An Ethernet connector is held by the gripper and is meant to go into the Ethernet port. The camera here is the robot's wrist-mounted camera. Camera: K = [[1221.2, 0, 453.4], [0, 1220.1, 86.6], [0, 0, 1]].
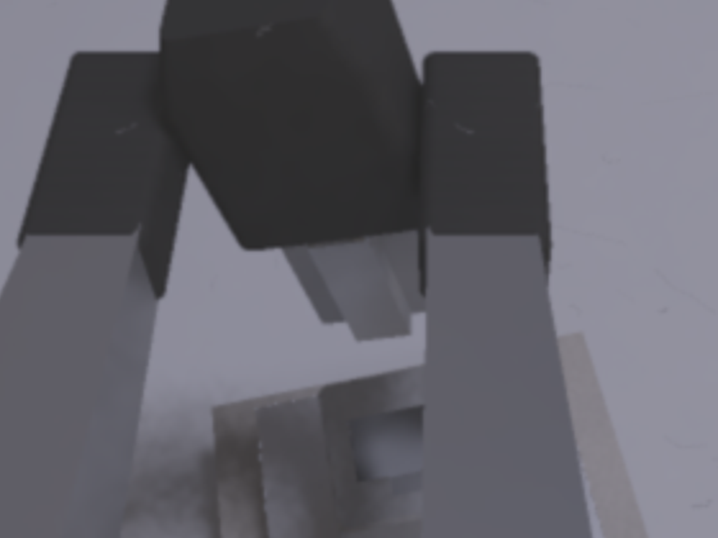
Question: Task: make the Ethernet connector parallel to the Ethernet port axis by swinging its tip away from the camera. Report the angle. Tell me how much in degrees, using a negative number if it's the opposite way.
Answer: 2

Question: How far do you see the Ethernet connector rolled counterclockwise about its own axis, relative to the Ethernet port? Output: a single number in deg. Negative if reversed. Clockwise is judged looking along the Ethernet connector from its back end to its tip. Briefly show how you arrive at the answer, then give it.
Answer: Across its tip, its midline runs from (326, 295) to (448, 280)
Matched to the Ethernet port, that would run from (326, 305) to (447, 269)
So it's rolled about 12° clockwise
Answer: -12

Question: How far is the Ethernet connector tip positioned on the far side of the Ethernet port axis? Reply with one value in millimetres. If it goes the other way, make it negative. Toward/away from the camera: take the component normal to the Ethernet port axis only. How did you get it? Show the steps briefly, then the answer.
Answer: Tip at (387, 287), Ethernet port at (409, 438)
Gap along the axis ≈ 22.2 mm
Pushed straight in, it lands at (403, 405)
Its miss has a component of 34.0 px farther from the camera
Scale that way ≈ 8.82 px/mm
Offset = 34.0 / 8.82 = 3.9 mm
Answer: 3.9

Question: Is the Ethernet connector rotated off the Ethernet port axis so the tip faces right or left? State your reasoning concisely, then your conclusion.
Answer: Tip at (387, 287)
30 mm back along its center line: (284, 66)
If it were straight, that would be at (354, 60)
The difference has a component of 70.7 px left
At about 13.64 px/mm, that's 70.7 / 13.64 = 5.2 mm
Its back end leans asin(5.2 / 30) = 10° that way, so its tip points right
Answer: right

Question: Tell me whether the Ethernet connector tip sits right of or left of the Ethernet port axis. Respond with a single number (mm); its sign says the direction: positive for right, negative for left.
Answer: -0.1

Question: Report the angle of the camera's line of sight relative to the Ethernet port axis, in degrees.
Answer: 27°

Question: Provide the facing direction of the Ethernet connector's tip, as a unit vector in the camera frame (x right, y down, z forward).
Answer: [0.21, 0.66, 0.72]
